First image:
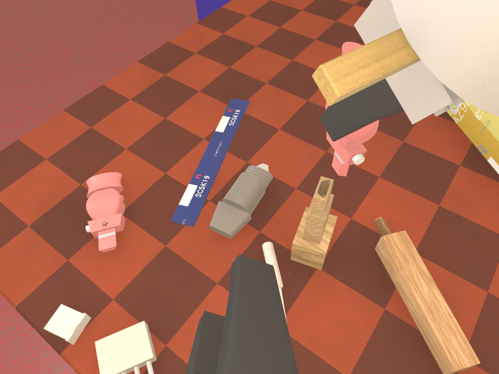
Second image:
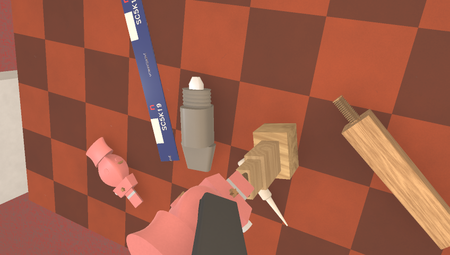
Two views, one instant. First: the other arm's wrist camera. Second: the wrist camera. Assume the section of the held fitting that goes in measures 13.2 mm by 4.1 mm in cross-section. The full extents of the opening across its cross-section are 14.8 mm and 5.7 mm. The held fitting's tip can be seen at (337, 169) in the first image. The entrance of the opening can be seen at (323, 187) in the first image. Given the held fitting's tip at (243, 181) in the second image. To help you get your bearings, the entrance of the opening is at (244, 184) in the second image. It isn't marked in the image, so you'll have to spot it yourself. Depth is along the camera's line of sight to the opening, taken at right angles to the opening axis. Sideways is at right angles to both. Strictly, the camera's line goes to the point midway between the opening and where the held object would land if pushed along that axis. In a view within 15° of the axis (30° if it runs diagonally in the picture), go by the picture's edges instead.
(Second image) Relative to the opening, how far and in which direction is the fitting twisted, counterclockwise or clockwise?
It's twisted 43° counterclockwise.
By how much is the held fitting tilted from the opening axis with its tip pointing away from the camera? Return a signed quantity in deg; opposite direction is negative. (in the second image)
0
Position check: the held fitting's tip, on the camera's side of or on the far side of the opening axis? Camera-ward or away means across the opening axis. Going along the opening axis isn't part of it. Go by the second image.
Camera's side
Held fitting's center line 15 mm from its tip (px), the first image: (342, 152)
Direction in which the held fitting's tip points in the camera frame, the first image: [0.03, 0.60, 0.80]
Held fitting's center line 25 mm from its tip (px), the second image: (222, 203)
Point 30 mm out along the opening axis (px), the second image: (220, 210)
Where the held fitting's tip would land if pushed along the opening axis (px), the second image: (251, 173)
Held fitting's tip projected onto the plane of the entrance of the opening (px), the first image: (335, 181)
